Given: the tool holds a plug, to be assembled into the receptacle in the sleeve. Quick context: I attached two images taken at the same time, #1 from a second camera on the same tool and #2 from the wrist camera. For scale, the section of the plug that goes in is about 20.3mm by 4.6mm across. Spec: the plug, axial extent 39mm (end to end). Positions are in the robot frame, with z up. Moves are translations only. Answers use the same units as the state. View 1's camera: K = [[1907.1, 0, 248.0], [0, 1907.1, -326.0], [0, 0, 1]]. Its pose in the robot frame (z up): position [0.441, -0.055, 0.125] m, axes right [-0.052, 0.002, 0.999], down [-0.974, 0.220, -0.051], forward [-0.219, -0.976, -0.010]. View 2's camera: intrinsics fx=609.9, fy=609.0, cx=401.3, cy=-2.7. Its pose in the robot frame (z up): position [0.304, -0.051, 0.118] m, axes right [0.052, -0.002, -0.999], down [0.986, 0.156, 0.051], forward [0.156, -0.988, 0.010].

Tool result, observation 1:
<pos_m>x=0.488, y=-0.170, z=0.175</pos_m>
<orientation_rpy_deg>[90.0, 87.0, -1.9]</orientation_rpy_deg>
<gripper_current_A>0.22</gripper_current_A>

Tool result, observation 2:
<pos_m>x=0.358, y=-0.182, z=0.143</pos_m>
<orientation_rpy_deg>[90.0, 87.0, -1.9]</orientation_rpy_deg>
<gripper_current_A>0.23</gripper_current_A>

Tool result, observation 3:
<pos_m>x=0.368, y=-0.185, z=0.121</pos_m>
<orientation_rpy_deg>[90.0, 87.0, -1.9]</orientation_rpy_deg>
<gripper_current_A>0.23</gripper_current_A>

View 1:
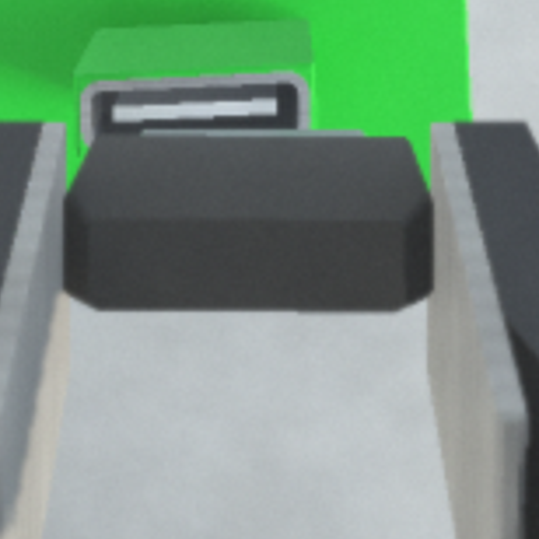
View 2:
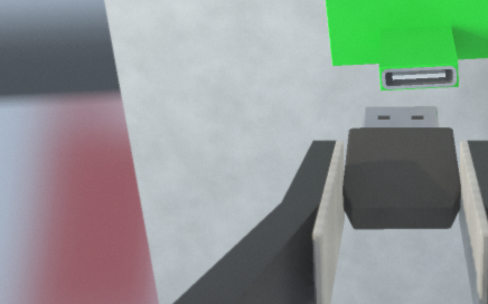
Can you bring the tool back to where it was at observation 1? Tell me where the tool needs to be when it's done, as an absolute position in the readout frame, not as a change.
x=0.488, y=-0.170, z=0.175
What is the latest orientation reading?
[90.0, 87.0, -1.9]
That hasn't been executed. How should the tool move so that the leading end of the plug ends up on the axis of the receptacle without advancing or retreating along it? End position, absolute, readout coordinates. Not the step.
x=0.368, y=-0.185, z=0.115
